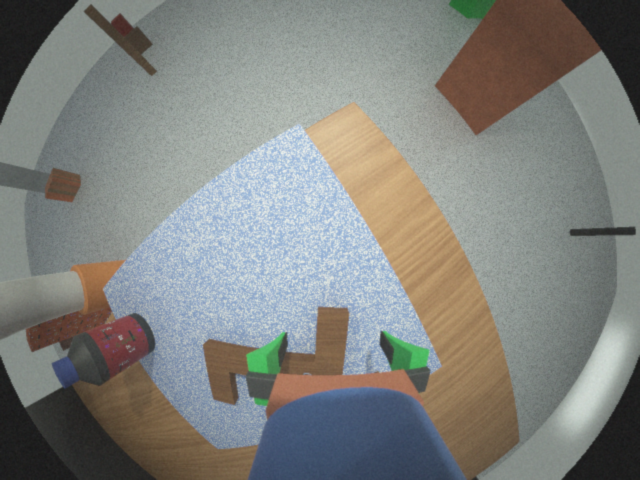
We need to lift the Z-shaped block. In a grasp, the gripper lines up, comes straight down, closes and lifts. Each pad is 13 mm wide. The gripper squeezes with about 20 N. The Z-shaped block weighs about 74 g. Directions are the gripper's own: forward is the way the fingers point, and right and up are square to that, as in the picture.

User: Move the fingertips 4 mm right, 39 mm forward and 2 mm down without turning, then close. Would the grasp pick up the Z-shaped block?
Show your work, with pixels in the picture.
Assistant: Open fingertips: (298, 323) and (373, 322)
Their height above the table: 7 mm
Way in: clear.
The fingers overlap it by 9 mm from their tips.
Width at the pads: 29 mm
Once gripped, the pads press on it about 5° from head-on.
Weight: about 74 g
Center of mass: (270, 364), 81 mm horizontally from the middle of where it's gripped
The pads can hold that.
Answer: Yes
